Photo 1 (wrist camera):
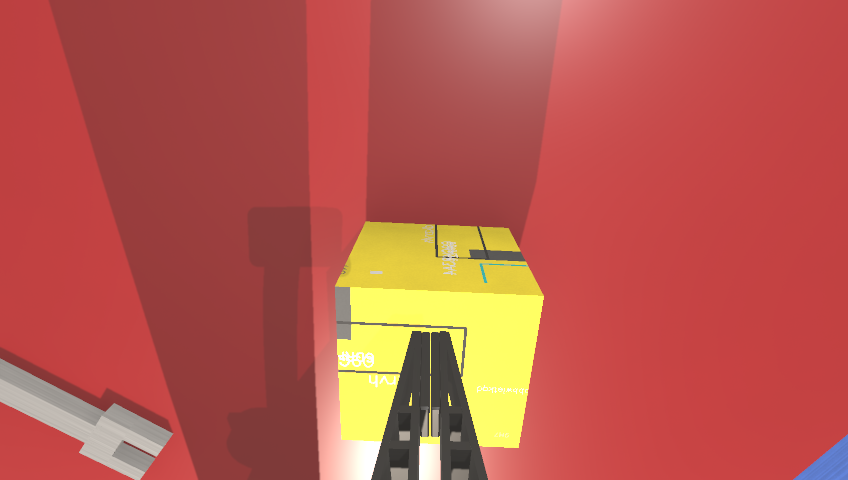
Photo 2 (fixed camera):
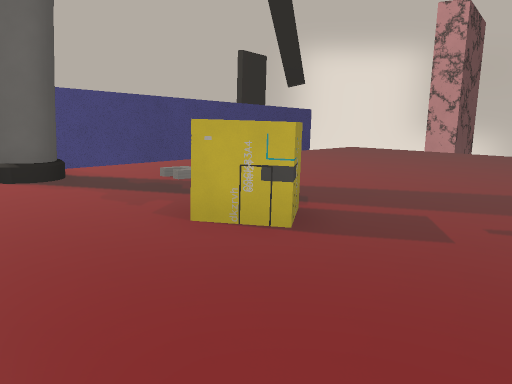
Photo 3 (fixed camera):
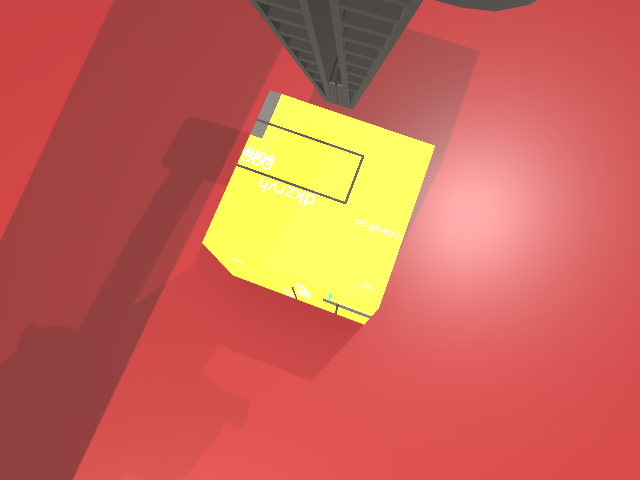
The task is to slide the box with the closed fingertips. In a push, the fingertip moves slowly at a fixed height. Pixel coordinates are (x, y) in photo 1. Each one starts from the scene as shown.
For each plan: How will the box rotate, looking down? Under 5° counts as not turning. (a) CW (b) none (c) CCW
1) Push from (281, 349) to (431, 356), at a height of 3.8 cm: c
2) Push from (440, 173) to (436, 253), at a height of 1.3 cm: b
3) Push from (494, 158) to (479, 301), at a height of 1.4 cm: a
